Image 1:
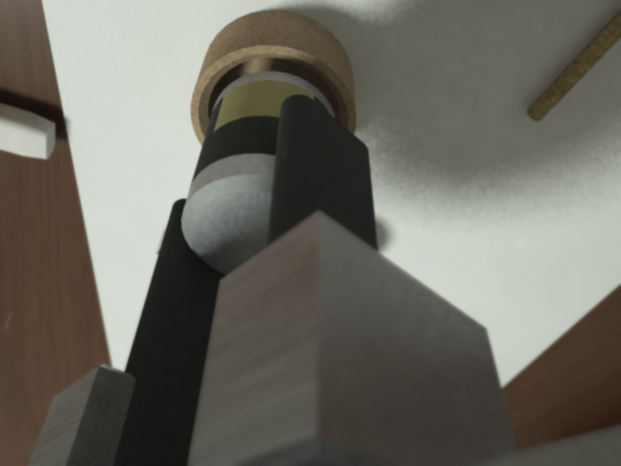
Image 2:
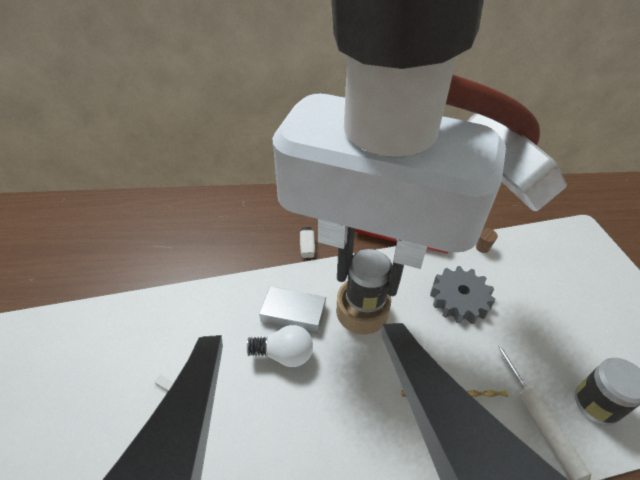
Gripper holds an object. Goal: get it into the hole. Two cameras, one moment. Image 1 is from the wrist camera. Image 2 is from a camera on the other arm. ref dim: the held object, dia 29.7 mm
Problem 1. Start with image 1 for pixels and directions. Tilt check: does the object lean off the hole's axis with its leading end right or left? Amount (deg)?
right, 1°
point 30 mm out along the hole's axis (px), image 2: (367,273)
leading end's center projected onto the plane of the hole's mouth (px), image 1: (275,120)
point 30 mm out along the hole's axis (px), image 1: (263,209)
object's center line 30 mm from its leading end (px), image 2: (369,271)
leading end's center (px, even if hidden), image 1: (275,123)
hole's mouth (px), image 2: (364,298)
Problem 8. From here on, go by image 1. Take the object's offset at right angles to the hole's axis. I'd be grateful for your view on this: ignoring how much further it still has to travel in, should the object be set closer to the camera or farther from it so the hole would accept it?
farther
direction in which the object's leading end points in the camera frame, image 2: [-0.02, 0.68, 0.74]
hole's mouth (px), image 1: (273,123)
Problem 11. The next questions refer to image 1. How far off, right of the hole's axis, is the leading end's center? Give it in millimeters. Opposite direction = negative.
0
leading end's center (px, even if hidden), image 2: (365,297)
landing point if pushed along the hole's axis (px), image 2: (365,298)
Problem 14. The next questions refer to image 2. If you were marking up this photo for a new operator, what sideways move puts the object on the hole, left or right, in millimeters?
Left, 1 mm
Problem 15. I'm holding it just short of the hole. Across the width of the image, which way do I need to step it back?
To the left.
